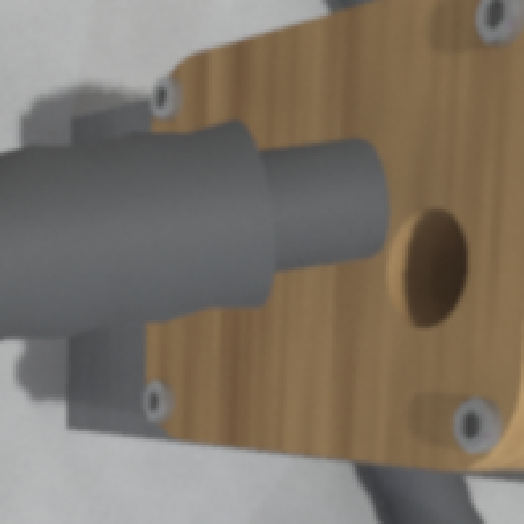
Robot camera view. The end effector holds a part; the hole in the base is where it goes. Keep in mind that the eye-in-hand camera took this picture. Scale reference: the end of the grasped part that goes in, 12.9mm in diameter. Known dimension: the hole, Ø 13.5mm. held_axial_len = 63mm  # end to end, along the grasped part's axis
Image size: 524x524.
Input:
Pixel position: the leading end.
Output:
(368,197)
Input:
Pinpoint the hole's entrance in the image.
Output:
(426,268)
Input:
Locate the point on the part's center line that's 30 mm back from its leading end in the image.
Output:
(100,235)
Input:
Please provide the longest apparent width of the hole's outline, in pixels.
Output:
122 px
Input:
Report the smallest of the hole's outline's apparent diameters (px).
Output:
80 px
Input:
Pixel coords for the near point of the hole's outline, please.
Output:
(468,273)
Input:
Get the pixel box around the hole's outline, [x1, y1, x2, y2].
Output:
[387, 207, 468, 327]
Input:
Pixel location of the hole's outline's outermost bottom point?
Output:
(418,327)
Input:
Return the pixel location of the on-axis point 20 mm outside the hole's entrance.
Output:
(287,255)
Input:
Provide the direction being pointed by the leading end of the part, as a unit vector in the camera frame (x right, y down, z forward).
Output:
[0.96, -0.19, 0.23]
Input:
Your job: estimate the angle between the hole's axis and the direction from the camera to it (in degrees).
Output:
48 deg
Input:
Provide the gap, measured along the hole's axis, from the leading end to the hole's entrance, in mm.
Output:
10 mm
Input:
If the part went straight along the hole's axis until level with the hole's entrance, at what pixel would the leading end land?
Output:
(433,205)
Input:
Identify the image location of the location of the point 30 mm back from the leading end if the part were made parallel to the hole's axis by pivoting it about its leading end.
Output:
(131,168)
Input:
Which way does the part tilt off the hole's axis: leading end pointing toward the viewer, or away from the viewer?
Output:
toward
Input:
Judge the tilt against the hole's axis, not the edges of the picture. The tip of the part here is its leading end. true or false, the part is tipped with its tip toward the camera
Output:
true
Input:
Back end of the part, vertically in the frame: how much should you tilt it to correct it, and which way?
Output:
13°, up
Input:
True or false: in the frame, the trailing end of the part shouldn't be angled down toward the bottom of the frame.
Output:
True
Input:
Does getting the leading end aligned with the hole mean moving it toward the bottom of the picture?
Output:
yes
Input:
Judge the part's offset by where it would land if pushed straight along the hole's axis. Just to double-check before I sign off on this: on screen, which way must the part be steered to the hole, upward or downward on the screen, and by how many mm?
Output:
Downward, 7 mm
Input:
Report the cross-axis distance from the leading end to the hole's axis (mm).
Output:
7 mm
